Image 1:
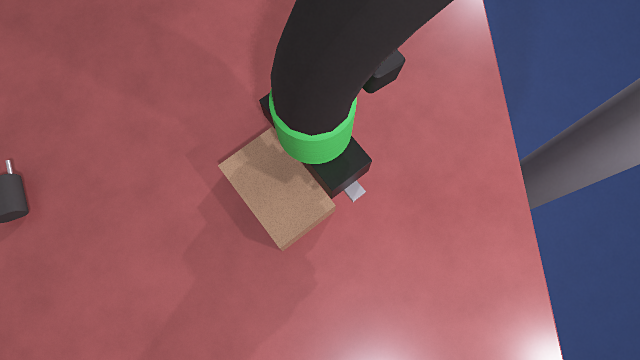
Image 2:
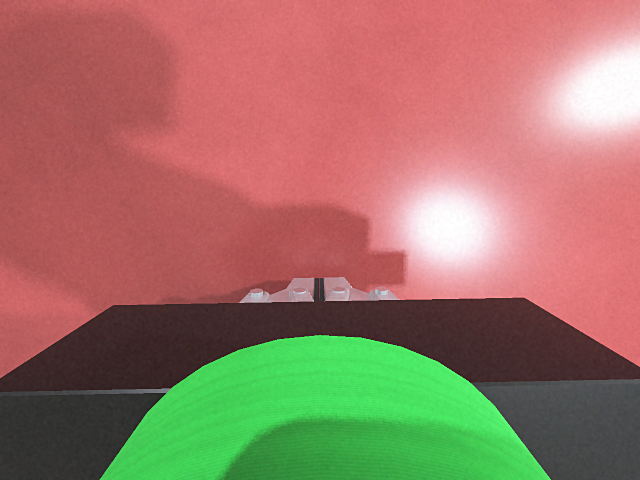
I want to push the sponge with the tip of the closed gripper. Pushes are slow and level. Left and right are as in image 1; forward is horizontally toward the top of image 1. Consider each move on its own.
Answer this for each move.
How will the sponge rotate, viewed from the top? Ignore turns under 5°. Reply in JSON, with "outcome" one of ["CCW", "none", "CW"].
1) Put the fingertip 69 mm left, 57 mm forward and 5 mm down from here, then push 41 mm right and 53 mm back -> {"outcome": "CW"}
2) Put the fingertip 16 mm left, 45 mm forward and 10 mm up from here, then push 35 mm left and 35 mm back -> {"outcome": "CCW"}
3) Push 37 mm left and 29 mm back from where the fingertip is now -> {"outcome": "none"}
